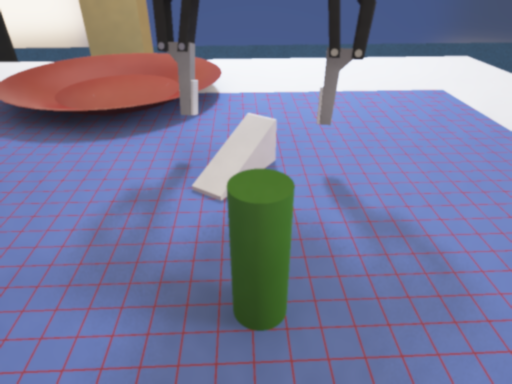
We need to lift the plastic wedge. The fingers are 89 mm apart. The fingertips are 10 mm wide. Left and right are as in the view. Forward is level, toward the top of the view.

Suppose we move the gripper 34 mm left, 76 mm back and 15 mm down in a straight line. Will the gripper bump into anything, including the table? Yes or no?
No
